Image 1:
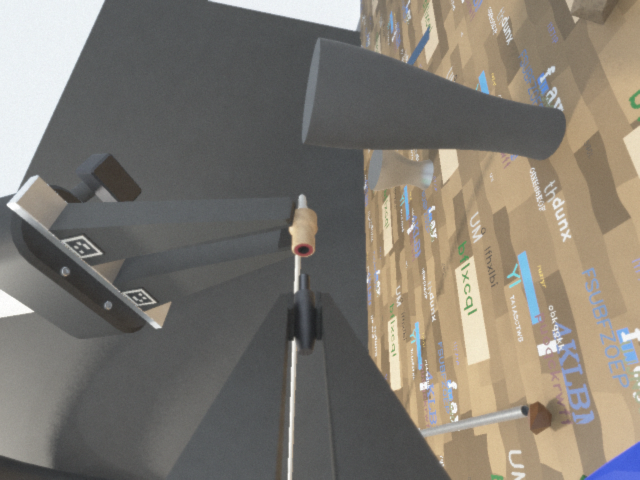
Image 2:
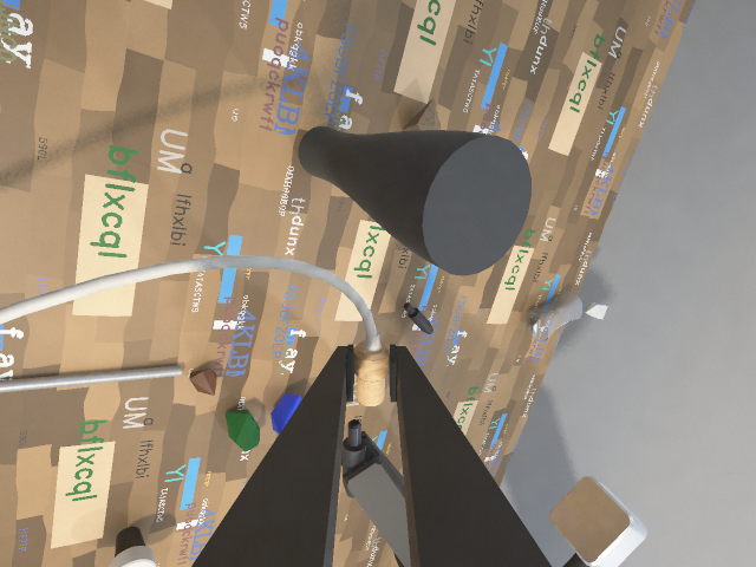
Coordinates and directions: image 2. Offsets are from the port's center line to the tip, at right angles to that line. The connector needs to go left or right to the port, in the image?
Right

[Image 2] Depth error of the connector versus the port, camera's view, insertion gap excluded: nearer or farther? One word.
nearer
